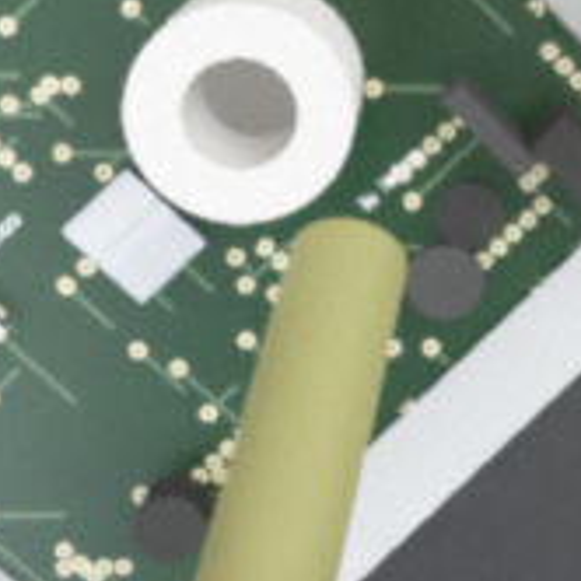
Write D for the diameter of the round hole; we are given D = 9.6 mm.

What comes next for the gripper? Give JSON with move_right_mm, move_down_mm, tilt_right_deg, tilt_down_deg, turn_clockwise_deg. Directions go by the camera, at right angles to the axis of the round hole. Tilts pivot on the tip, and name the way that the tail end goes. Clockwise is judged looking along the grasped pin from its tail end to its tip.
{"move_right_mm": -9.0, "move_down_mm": -9.5, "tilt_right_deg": 8, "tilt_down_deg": -29, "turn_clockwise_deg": 0}
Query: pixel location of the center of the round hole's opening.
[239, 114]
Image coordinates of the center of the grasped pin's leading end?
[349, 255]
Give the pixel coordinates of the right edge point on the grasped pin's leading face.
[401, 259]
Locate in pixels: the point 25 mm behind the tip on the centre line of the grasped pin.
[283, 518]
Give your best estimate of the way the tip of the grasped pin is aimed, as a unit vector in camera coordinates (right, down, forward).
[0.03, -0.64, 0.77]
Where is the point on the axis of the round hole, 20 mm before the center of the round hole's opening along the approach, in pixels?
[206, 174]
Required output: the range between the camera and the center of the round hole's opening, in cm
16.7 cm
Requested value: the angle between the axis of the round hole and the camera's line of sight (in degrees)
14 degrees
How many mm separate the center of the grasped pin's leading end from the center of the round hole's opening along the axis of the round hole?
Can't tell exactly when looking along the axis: probably 2 to 20 mm. A look from the side would help.
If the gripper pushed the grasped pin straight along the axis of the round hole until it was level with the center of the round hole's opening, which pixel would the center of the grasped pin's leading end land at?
[357, 222]
